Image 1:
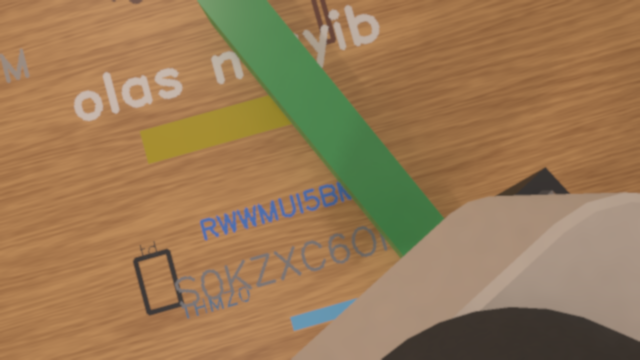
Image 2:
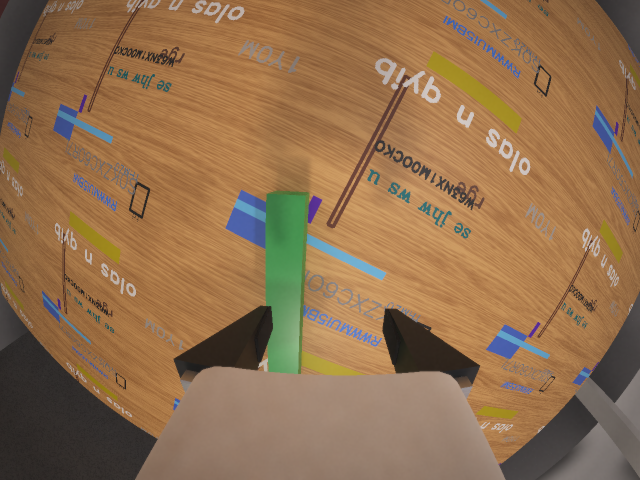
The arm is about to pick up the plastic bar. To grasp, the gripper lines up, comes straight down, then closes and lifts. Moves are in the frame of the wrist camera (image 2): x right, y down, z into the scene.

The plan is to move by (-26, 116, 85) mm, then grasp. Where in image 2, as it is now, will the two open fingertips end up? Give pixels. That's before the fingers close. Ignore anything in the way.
(267, 405) and (324, 409)

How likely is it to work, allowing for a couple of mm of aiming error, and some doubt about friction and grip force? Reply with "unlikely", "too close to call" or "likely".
likely
